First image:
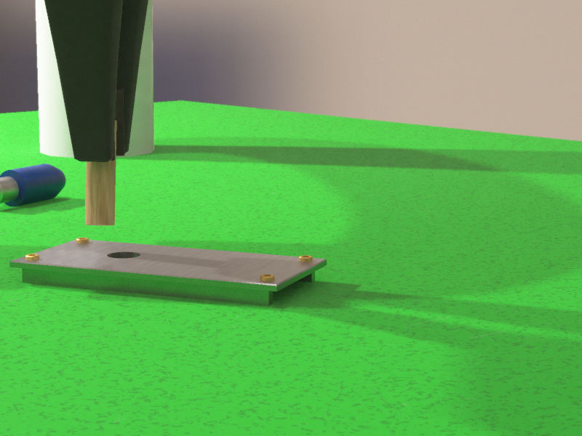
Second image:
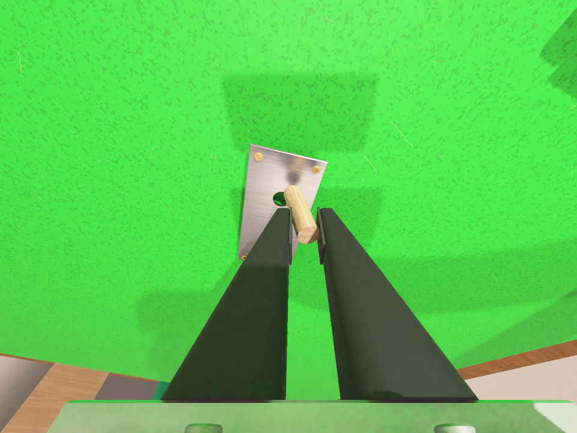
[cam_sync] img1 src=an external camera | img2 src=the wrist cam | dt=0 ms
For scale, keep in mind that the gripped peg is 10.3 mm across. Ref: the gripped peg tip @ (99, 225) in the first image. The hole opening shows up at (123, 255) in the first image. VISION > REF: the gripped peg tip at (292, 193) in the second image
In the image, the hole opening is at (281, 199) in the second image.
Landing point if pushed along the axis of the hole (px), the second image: (292, 185)
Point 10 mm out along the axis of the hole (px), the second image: (280, 208)
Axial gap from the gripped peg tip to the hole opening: 9.0 mm
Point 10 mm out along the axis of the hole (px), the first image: (123, 226)
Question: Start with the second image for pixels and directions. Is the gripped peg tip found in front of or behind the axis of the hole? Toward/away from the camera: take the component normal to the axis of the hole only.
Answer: In front
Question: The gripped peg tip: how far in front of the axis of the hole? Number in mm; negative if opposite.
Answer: 10.8
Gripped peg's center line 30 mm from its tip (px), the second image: (305, 225)
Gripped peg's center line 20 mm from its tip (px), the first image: (101, 168)
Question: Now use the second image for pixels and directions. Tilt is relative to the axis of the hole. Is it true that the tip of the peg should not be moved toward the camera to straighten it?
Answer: No
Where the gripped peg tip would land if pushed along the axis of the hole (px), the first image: (100, 250)
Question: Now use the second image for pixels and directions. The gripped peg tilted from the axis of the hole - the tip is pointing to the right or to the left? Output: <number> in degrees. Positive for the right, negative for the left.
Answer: -12
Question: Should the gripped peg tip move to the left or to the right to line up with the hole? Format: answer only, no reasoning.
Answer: Left
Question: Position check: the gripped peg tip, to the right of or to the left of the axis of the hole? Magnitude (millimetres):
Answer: Right, 6.3 mm
